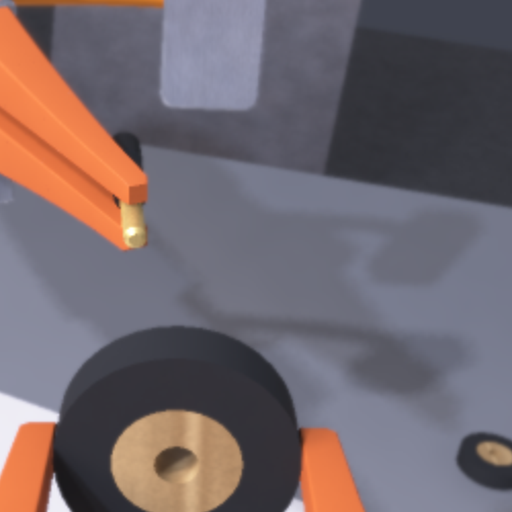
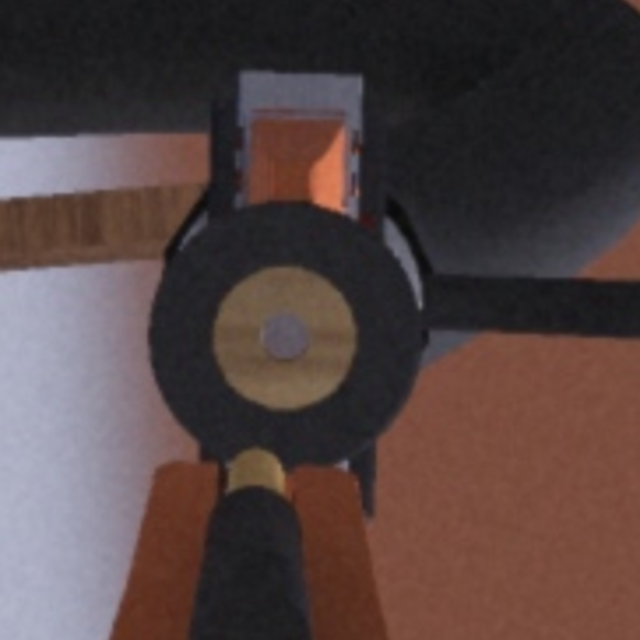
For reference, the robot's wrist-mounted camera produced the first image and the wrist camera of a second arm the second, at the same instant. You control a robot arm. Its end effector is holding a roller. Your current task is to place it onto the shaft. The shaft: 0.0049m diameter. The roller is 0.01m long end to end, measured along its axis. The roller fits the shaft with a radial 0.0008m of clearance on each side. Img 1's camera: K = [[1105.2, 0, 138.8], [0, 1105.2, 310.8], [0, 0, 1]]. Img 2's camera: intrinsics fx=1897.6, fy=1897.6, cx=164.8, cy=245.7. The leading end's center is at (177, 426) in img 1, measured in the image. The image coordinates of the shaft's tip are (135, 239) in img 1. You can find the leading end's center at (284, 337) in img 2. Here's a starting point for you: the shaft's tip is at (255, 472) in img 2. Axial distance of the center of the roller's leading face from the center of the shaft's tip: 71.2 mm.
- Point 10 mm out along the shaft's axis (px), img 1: (138, 261)
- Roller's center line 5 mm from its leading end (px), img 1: (177, 445)
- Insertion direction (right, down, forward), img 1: [-0.06, -0.49, 0.87]
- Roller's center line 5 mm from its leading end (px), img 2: (285, 336)
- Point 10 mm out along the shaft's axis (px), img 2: (256, 451)
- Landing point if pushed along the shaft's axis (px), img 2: (290, 446)
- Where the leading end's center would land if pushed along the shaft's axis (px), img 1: (147, 225)
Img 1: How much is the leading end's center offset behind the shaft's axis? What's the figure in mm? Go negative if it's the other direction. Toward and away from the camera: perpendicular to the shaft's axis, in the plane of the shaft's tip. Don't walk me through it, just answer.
-2.8
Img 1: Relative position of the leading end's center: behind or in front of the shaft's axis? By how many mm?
In front, 2.8 mm
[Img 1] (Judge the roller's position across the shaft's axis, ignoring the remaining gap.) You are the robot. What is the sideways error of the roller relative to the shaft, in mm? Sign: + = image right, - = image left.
+2.9 mm
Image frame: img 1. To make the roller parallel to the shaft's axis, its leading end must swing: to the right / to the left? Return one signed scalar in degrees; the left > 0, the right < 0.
5
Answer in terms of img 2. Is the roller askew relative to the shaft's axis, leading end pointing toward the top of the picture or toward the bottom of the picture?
Up
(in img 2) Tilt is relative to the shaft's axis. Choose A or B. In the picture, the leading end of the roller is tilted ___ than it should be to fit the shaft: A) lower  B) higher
B
